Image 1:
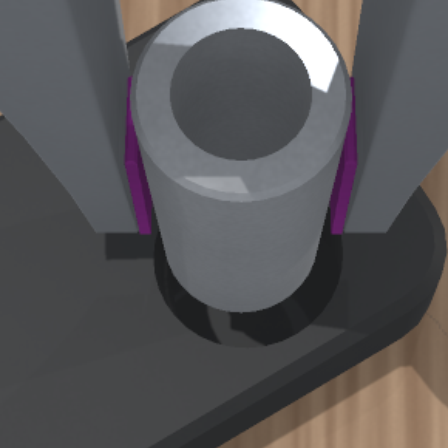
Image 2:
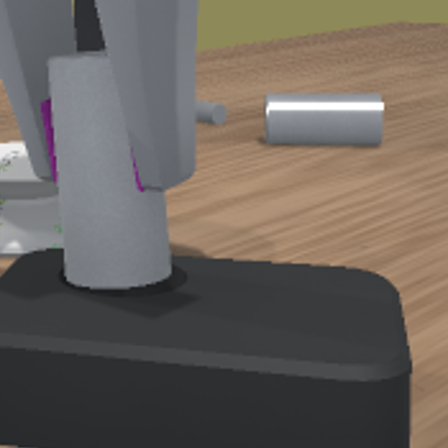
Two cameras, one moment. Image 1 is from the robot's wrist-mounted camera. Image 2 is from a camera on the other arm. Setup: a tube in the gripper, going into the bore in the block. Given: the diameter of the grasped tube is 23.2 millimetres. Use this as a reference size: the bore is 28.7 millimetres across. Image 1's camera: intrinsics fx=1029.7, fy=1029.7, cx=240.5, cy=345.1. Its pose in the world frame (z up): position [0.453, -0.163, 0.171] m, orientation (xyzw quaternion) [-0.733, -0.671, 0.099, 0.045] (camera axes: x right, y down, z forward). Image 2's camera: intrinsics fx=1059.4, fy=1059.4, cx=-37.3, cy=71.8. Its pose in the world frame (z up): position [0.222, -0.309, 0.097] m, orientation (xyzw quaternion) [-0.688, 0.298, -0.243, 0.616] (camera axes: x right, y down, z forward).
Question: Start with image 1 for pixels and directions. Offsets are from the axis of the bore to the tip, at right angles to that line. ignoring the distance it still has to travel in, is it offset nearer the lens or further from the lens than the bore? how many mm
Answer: further from the lens, 2.5 mm
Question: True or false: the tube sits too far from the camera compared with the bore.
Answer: True
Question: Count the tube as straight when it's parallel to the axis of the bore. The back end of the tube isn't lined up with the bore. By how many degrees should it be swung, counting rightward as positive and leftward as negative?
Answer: -4.7°
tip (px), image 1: (241, 237)
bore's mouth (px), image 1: (247, 254)
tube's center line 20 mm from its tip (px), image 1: (241, 191)
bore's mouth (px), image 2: (122, 275)
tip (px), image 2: (118, 273)
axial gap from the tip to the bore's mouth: 1.1 mm
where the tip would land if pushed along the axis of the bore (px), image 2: (118, 278)
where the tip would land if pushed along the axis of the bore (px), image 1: (241, 239)
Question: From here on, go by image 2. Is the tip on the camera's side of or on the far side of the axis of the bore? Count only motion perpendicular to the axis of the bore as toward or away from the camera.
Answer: camera's side
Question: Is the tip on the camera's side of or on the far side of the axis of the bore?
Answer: camera's side
